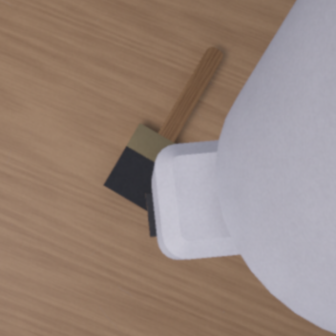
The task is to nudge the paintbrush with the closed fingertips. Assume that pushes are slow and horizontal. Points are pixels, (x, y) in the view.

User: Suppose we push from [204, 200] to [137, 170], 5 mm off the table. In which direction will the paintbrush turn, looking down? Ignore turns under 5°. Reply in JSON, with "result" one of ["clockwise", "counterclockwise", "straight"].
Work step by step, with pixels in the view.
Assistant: In the view, it goes mostly left.
The center of mass is at [162, 142].
The push's line passes below the center of mass.
Pushing left, below the center of mass, turns it clockwise.
Answer: {"result": "clockwise"}
